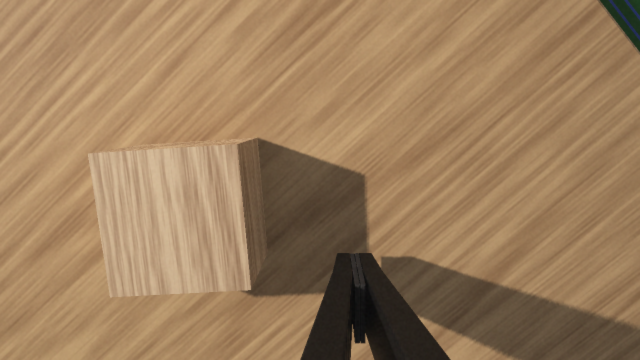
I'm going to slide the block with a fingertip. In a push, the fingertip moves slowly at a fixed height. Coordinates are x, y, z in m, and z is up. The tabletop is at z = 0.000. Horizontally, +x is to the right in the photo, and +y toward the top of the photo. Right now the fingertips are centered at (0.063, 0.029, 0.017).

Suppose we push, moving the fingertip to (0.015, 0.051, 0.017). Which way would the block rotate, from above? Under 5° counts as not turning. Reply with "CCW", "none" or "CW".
none

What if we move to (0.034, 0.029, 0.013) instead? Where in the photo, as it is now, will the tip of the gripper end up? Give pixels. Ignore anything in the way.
(282, 272)

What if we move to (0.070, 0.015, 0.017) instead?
(371, 311)

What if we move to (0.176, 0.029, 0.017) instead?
(635, 279)

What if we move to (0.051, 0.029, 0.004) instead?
(323, 265)

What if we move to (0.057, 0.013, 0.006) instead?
(337, 303)
